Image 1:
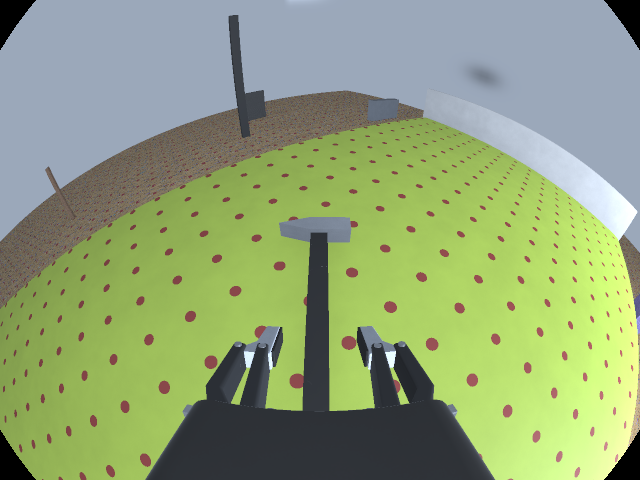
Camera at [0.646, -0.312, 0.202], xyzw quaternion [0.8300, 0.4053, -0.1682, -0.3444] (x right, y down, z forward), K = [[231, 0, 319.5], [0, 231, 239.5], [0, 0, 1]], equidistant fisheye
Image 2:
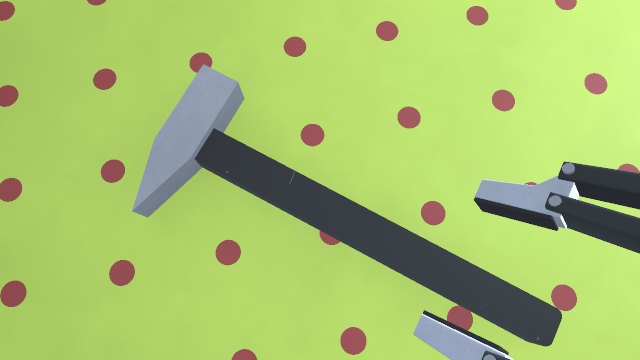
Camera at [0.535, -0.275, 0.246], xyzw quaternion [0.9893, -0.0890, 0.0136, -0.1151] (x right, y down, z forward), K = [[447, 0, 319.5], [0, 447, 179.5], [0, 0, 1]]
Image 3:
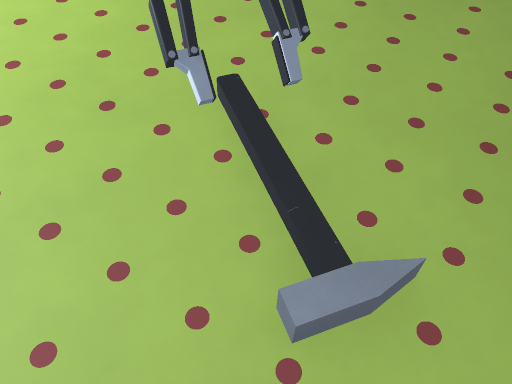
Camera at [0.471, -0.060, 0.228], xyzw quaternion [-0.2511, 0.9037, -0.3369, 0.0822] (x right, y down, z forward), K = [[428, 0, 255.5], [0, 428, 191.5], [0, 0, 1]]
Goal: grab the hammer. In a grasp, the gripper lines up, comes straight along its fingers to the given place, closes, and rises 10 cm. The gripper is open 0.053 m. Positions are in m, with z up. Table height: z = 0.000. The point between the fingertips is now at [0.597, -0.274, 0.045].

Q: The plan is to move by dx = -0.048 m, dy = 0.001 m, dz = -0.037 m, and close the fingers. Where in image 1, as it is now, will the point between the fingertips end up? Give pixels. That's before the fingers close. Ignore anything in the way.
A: [288, 311]

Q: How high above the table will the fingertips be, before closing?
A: 0.008 m

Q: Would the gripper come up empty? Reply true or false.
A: true

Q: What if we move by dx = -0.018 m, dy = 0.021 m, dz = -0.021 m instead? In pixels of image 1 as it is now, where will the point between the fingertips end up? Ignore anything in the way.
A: [326, 314]

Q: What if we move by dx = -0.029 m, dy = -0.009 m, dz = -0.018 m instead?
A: [289, 322]

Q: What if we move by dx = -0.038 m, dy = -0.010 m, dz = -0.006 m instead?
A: [280, 308]
